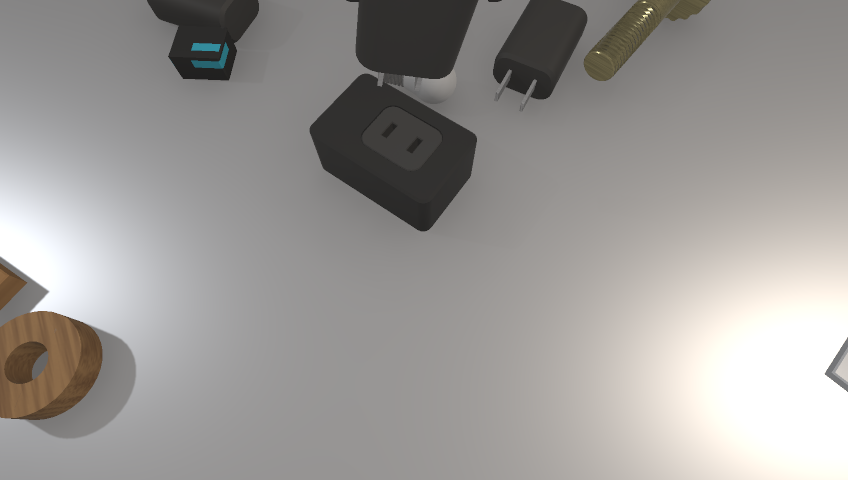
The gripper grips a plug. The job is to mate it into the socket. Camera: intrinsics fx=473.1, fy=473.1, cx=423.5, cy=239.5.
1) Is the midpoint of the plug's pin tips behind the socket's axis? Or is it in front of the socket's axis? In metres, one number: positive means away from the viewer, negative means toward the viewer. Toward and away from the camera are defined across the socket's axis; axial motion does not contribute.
0.0002

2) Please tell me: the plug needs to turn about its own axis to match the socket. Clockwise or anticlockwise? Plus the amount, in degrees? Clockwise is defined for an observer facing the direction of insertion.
35 deg clockwise

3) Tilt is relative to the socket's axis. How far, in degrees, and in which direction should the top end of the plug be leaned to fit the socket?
10° to the left

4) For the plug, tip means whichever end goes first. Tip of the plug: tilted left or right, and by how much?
Left by 10°

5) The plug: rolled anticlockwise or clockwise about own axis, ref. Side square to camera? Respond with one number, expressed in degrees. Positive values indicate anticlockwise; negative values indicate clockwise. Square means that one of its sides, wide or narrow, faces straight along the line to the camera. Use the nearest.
9

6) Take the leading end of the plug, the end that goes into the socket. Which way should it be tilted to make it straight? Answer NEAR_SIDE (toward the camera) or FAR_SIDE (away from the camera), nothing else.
NEAR_SIDE

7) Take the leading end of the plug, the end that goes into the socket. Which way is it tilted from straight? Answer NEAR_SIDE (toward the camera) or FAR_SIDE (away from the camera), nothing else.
FAR_SIDE
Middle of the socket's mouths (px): (401, 137)
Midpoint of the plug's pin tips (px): (398, 81)
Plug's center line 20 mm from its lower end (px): (407, 40)
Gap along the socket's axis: 0.0321 m
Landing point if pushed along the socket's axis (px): (402, 136)
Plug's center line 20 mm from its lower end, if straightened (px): (395, 35)
